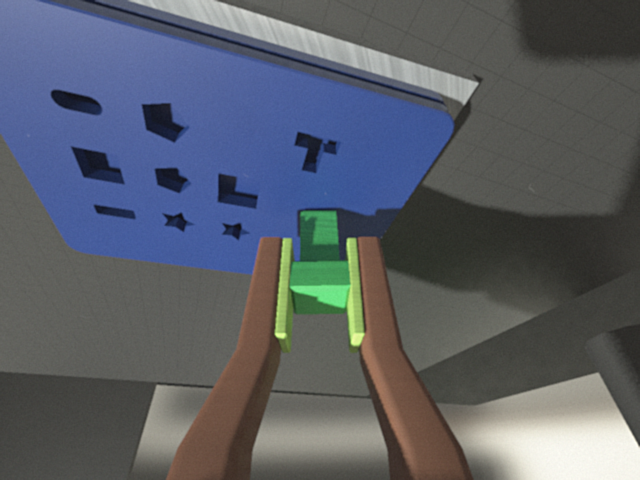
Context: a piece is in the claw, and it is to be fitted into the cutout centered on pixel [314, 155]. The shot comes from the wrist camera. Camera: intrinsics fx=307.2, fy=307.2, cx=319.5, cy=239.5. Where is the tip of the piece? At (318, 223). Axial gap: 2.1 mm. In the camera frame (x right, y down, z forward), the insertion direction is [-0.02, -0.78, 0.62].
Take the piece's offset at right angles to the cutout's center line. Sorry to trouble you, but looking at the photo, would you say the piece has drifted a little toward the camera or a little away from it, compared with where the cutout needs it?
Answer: away
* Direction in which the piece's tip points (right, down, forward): [-0.02, -0.78, 0.62]
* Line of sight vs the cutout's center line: 36°
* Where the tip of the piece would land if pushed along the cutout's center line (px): (318, 218)
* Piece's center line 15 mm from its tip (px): (319, 262)

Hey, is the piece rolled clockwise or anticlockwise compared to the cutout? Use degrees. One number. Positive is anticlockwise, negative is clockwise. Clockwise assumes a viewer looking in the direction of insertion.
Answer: 16

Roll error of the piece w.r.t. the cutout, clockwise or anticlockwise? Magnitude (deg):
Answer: Anticlockwise, 16°
